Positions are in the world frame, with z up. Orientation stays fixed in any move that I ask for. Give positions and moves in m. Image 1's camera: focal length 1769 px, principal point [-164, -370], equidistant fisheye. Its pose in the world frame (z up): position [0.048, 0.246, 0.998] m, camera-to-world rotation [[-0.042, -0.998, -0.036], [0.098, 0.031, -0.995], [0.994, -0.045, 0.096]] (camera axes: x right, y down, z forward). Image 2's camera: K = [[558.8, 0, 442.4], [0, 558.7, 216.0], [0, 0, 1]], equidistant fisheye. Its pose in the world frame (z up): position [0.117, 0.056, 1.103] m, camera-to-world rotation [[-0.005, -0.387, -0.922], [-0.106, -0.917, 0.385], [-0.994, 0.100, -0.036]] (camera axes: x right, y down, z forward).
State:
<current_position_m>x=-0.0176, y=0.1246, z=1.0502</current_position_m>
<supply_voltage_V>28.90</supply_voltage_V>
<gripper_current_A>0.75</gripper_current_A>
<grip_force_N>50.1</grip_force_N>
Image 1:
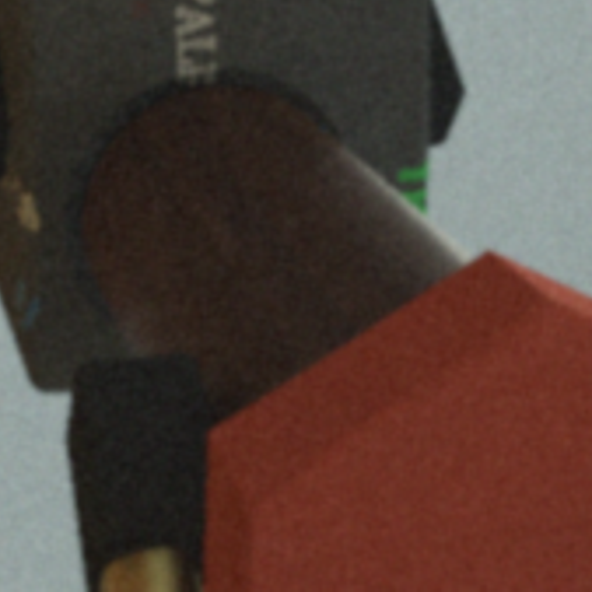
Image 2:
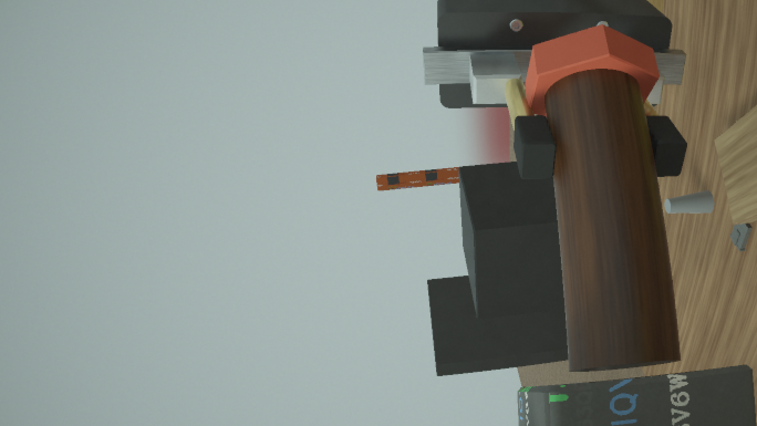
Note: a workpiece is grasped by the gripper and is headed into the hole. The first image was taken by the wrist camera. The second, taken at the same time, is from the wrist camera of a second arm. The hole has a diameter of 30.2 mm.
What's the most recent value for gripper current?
0.75 A
